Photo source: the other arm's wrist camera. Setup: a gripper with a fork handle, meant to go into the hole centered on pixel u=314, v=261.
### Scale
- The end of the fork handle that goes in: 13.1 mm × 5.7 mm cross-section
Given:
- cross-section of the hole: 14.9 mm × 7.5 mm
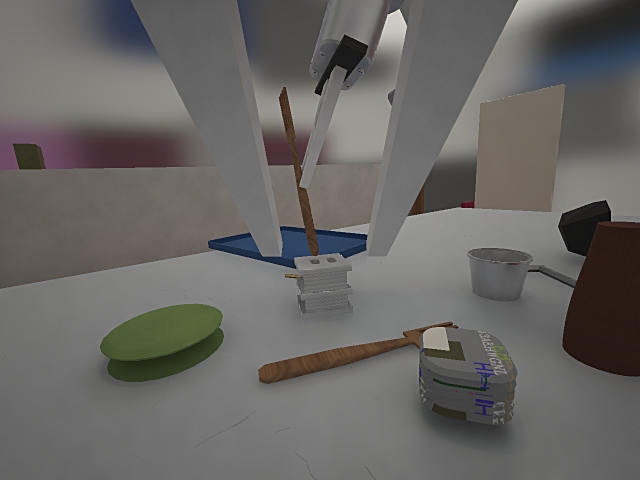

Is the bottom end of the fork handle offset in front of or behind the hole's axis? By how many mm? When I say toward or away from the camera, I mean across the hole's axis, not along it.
Unclear from this view: probably between 4 mm behind and 17 mm behind. I'd look again from closer, or from another side.

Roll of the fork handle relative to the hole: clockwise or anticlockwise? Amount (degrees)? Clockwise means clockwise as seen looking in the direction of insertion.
Can't tell exactly from this view: probably between 12° clockwise and 18° anticlockwise. A closer look or another angle would help.

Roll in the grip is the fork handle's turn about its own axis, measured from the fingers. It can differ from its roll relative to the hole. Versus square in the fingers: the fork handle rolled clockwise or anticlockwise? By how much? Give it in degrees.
Can't tell exactly from this view: probably between 5° clockwise and 26° anticlockwise. I'd look again from closer, or from another side.

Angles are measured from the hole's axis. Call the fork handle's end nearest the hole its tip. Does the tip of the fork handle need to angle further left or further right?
Further left

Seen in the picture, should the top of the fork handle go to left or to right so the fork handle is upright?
right

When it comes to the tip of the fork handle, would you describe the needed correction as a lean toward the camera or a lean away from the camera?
Away

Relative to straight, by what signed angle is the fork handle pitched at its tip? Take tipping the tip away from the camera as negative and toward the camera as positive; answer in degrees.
+6°

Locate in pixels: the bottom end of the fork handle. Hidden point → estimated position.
[315, 255]

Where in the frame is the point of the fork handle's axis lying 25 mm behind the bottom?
[309, 226]

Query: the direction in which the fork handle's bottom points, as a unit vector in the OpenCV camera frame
[0.19, 0.98, 0.10]

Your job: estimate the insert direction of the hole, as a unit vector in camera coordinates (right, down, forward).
[0.05, 0.98, 0.21]

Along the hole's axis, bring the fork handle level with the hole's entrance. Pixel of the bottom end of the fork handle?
[315, 259]

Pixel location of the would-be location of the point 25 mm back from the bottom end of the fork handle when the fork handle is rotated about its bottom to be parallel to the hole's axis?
[313, 225]
